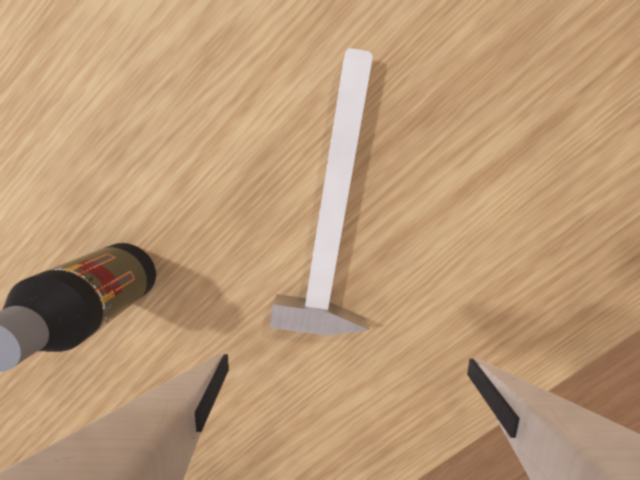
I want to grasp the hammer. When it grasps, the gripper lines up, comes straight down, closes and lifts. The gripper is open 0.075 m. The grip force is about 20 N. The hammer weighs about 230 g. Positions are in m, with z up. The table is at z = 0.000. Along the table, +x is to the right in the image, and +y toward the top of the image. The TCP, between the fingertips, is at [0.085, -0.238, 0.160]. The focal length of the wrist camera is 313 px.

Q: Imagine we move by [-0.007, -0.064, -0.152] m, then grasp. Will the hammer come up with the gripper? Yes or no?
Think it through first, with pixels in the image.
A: Open fingertips: [277, 316] and [367, 318]
Their height above the table: 0.008 m
Way in: a finger hits the hammer at [274, 327].
Answer: No
